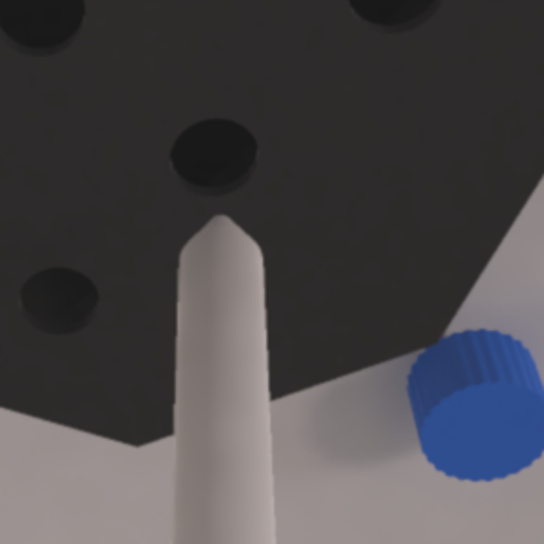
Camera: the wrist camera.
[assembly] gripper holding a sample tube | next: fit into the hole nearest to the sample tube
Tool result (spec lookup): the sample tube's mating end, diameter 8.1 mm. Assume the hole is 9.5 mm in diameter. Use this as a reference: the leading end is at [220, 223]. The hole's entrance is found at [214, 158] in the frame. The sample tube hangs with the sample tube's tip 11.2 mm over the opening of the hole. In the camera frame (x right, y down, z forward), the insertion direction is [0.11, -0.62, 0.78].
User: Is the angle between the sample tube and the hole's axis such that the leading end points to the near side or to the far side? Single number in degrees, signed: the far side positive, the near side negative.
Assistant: -1

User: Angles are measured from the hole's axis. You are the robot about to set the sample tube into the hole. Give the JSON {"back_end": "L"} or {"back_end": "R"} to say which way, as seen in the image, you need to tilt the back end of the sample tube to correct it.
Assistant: {"back_end": "R"}

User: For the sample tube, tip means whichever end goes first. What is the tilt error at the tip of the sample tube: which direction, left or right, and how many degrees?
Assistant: Right, 3°

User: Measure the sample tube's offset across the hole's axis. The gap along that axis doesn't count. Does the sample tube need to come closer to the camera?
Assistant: Yes.

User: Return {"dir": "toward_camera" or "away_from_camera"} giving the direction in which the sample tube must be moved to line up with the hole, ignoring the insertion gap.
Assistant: {"dir": "toward_camera"}
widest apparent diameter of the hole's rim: 90 px
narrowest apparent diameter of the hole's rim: 77 px
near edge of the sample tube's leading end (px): [219, 214]
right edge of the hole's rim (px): [258, 152]
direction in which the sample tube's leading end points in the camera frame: [0.15, -0.64, 0.75]
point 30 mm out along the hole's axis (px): [230, 314]
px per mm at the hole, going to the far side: 8.2
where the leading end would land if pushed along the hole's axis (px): [214, 170]
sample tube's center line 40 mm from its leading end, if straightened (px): [245, 473]
